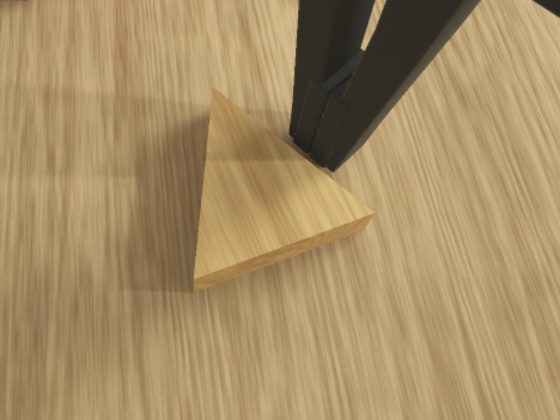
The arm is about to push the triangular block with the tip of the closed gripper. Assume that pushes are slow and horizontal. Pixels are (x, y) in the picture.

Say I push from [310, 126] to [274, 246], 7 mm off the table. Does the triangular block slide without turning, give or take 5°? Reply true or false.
false
